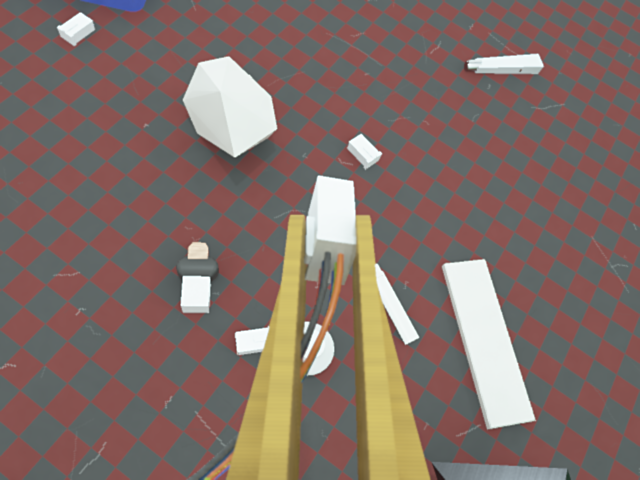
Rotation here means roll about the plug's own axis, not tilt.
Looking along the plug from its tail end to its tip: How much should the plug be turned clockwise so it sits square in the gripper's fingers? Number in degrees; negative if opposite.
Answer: -12
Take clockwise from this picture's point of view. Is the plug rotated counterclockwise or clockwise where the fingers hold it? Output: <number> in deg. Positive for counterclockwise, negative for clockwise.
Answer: -12
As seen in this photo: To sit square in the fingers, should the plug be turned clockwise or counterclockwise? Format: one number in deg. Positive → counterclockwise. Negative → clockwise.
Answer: +12
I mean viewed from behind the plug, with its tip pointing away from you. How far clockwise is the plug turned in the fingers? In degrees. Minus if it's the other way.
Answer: +12
